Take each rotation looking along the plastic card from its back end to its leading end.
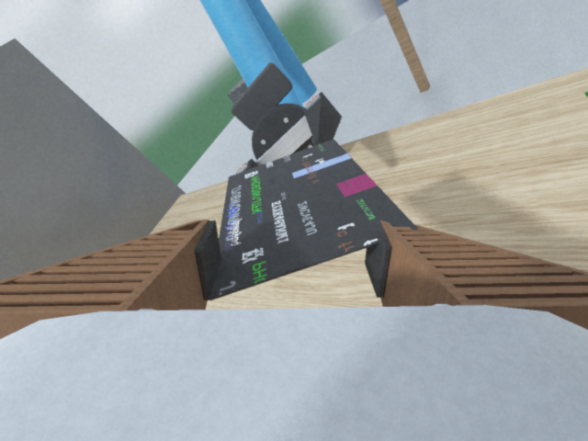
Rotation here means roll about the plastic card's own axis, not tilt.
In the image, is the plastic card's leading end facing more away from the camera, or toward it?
away
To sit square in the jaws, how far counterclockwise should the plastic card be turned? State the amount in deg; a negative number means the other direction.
-17
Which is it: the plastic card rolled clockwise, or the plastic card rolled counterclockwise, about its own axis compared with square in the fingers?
counterclockwise
